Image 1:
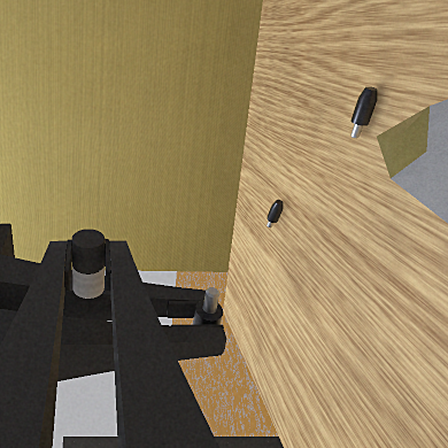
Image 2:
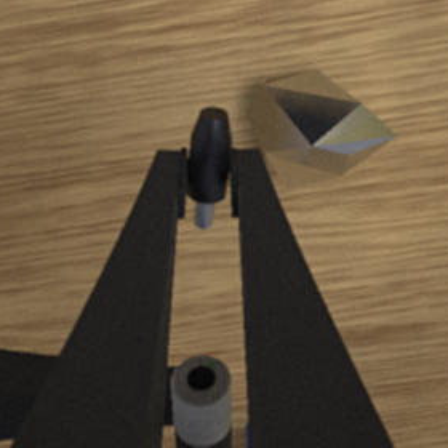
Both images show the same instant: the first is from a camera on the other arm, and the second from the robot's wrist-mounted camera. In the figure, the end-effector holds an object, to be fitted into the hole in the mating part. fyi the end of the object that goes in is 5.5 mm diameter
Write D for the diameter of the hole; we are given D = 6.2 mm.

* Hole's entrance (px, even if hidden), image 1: (88, 288)
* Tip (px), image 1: (213, 290)
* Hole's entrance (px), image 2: (201, 378)
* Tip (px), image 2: (202, 225)
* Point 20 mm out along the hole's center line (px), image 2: (198, 303)
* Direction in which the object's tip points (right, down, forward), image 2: [-0.11, 0.91, 0.40]
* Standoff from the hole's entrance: 0 mm
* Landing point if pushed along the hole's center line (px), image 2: (203, 226)
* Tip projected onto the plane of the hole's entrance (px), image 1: (213, 290)

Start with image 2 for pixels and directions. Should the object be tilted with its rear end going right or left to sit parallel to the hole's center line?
Left

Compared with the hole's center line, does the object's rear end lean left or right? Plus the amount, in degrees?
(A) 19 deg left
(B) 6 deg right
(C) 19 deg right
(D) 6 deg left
B

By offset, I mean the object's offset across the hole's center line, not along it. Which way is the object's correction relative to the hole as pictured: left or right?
Left

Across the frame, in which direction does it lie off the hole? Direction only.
right

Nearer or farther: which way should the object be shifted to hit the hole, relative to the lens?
Nearer

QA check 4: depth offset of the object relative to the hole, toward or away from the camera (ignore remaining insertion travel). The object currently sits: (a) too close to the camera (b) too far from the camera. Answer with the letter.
b

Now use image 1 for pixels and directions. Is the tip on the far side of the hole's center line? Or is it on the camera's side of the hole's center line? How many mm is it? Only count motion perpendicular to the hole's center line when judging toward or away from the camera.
Far side, 6 mm

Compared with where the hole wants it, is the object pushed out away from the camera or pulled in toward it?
Pushed out
